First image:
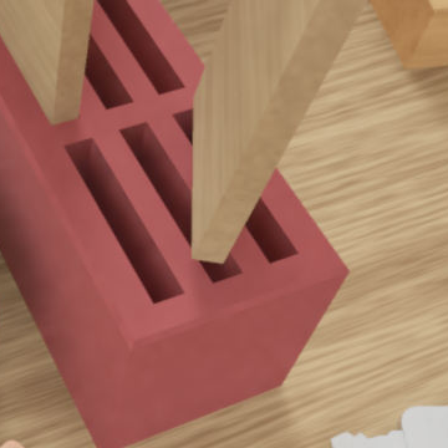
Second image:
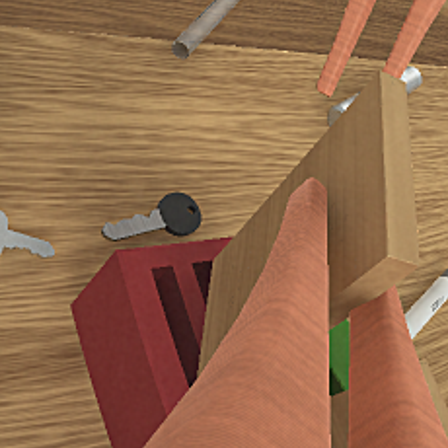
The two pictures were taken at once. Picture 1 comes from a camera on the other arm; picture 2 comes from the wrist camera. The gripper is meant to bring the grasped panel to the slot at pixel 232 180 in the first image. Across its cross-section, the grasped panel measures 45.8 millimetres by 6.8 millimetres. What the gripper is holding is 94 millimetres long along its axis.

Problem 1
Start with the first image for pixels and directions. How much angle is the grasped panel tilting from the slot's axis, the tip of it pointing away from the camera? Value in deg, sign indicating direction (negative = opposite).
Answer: 0

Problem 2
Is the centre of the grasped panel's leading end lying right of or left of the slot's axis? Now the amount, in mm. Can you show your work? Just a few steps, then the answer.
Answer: Tip at (207,176), slot at (232,180)
Gap along the axis ≈ 5.1 mm
Pushed straight in, it lands at (202,190)
Its miss has a component of 25.1 px left
Scale that way ≈ 4.39 px/mm
Offset = 25.1 / 4.39 = 5.7 mm
Final answer: 5.7 mm left

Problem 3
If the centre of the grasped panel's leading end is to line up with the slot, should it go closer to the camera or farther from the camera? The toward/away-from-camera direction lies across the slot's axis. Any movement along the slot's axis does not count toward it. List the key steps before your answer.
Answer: The first image: tip at (207,176), slot at (232,180)
The second image: tip at (214,329), slot at (184,338)
Let g be the gap along the axis, d the offset away from the first image's camera, and s the offset to the right in the first image
s ≈ -5.7 mm
In the first image it looks -0.8 mm out along the axis: 0.67 g + 0.75 d + 0.01 s = -0.8
In the second image it looks 9.0 mm out along the axis: 0.48 g - 0.78 d - 0.39 s = 9.0
Solving: g = 5.1 mm, d = -5.5 mm
Final answer: Farther

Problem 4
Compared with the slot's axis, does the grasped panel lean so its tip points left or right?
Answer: Left

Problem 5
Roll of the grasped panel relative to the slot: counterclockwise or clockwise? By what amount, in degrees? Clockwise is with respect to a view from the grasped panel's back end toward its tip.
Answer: 28° clockwise

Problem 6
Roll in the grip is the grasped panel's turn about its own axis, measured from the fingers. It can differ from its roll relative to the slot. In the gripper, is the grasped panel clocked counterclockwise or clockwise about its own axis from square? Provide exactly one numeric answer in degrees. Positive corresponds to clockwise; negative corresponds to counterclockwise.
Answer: -22
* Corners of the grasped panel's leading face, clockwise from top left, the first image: (193,97), (221,102), (222,263), (191,259)
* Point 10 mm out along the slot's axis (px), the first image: (242,152)
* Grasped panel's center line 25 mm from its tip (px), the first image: (241,100)
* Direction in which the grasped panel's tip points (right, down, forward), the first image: [-0.14, 0.50, 0.85]
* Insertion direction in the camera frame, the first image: [-0.07, 0.53, 0.84]
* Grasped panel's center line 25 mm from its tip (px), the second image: (248,298)
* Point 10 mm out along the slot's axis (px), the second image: (198,329)
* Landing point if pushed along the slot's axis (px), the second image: (207,333)
